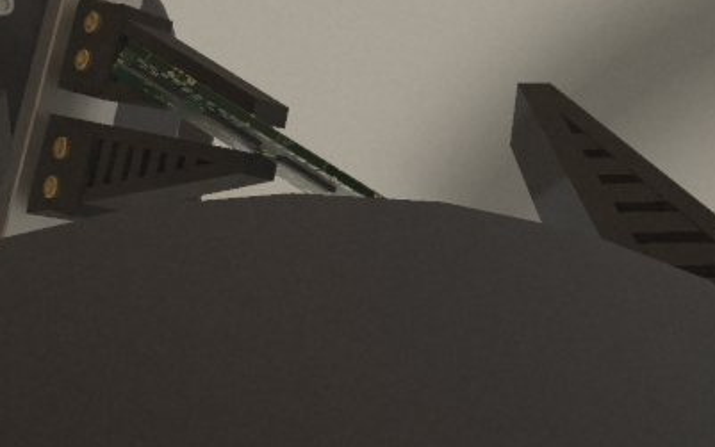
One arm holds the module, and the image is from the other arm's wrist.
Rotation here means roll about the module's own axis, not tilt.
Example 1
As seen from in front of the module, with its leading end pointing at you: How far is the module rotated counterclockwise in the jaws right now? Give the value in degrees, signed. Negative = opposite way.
-18
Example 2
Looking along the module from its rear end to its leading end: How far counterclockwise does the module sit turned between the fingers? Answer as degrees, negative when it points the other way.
18
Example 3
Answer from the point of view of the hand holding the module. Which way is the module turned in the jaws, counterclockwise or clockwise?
counterclockwise
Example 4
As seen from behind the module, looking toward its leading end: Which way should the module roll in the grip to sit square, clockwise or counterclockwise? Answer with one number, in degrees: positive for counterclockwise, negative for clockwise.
-18
